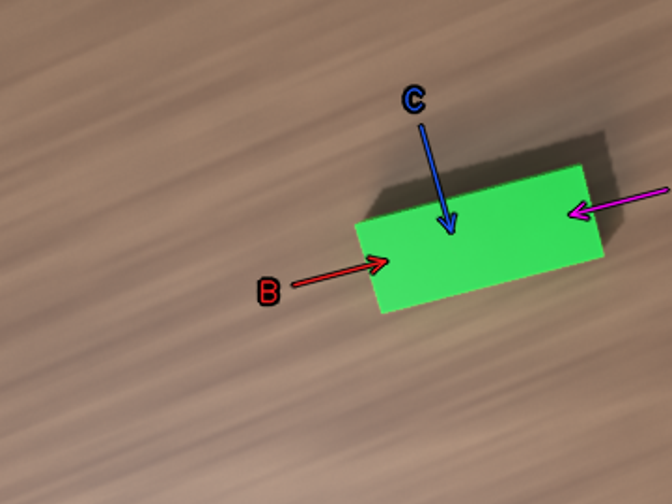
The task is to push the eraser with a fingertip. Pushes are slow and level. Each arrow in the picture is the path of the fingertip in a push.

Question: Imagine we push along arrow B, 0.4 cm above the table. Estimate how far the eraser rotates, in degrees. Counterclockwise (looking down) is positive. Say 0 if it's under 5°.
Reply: 0
